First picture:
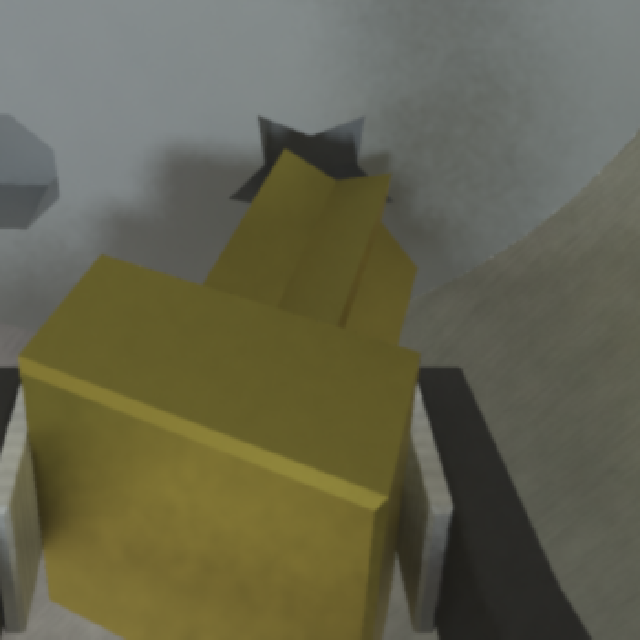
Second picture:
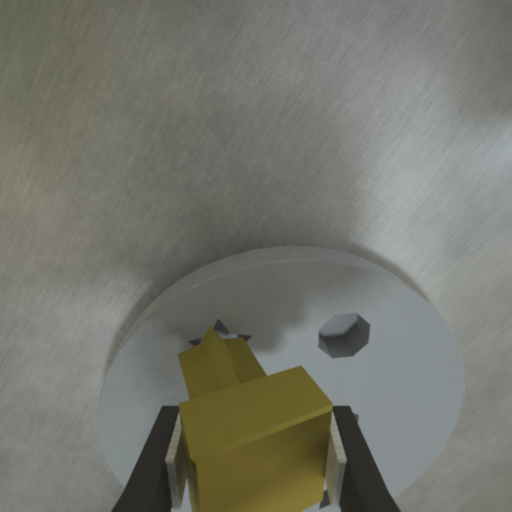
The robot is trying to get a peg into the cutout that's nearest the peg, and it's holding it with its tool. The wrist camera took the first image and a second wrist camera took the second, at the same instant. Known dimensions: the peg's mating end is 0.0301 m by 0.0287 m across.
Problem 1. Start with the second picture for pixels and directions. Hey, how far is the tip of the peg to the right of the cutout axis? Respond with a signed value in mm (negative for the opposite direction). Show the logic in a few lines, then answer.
Leading end at [211, 352], cutout at [221, 347]
Gap along the axis ≈ 7.6 mm
Pushed straight in, it lands at [212, 342]
Its miss has a component of 9.3 px to the left
Scale that way ≈ 2.08 px/mm
Offset = 9.3 / 2.08 = 4.5 mm
So: -4.5

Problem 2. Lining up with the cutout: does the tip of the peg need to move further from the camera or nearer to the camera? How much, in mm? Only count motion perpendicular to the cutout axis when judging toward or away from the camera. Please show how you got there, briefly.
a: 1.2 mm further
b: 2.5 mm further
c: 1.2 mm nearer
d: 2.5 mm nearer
The second picture: leading end at [211, 352], cutout at [221, 347]
The first picture: leading end at [335, 218], cutout at [310, 177]
Let g be the gap along the axis, d the offset away from the second picture's camera, and s the offset to the right in the second picture
s ≈ -4.5 mm
In the second picture it looks 2.5 mm out along the axis: 0.6 g + 0.8 d + 0.02 s = 2.5
In the first picture it looks 7.0 mm out along the axis: 0.57 g - 0.81 d - 0.14 s = 7.0
Solving: g = 7.6 mm, d = -2.5 mm
So: b

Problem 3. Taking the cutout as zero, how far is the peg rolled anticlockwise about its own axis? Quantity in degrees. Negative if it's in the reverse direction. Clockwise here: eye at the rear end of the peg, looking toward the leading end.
-2

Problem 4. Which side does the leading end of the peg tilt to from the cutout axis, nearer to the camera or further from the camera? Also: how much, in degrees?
Further, 2°
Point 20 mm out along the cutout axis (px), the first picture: [313, 250]
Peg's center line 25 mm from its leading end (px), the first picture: [291, 318]
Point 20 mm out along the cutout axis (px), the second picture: [220, 376]
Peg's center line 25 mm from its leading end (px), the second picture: [228, 391]
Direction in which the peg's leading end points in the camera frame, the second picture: [-0.39, -0.31, 0.87]
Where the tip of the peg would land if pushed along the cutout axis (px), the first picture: [332, 192]

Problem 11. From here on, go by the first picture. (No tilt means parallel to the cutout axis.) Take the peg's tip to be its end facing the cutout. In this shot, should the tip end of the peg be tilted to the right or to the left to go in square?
It should be tilted to the left.
